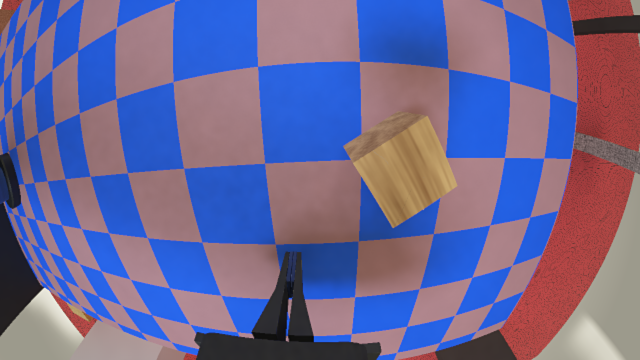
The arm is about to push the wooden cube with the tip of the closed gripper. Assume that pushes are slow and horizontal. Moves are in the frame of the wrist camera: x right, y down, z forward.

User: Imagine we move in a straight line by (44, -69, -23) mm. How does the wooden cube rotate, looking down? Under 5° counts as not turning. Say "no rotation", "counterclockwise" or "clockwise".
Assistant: clockwise

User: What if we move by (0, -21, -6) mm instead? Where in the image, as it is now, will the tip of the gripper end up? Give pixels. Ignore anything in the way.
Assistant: (292, 231)

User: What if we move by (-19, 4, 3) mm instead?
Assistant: (266, 263)

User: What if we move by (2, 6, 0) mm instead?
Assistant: (298, 268)

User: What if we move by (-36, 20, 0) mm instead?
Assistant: (245, 284)
